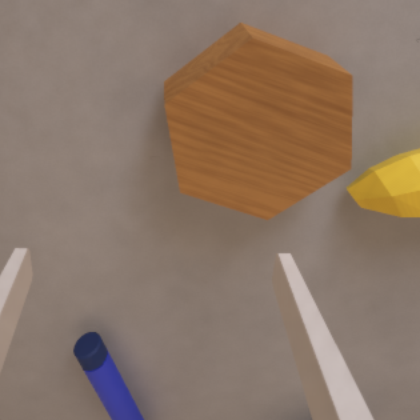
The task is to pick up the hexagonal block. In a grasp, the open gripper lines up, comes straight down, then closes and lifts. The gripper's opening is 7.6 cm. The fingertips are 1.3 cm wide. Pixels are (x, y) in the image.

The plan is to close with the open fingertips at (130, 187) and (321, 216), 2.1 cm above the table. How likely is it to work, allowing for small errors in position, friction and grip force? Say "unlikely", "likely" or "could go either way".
could go either way
